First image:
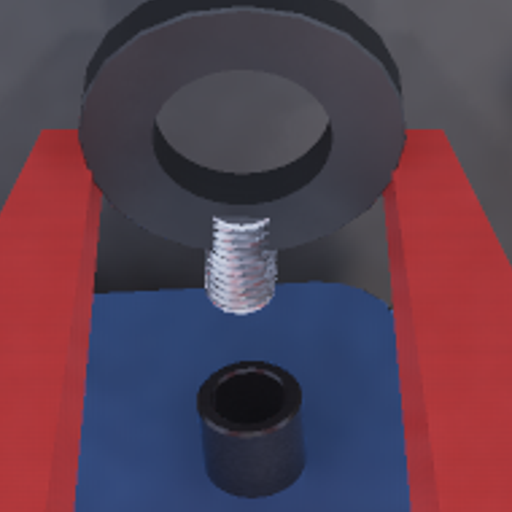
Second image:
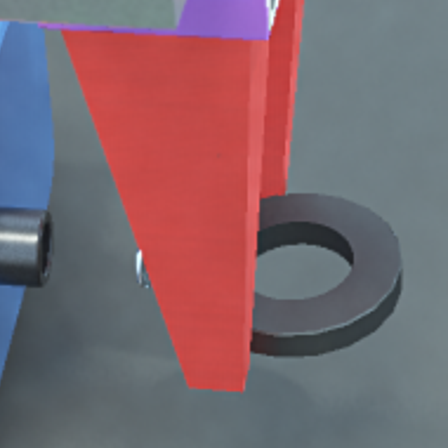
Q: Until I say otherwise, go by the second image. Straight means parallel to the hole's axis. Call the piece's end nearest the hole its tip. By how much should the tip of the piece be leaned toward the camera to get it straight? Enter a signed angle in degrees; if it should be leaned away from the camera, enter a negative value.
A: 8°

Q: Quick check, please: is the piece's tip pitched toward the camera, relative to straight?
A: No

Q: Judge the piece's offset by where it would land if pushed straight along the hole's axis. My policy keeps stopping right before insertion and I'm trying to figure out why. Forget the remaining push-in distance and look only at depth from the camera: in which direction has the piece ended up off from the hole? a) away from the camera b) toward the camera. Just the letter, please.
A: a

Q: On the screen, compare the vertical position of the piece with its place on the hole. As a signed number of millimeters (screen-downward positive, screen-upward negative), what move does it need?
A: -1.2 mm
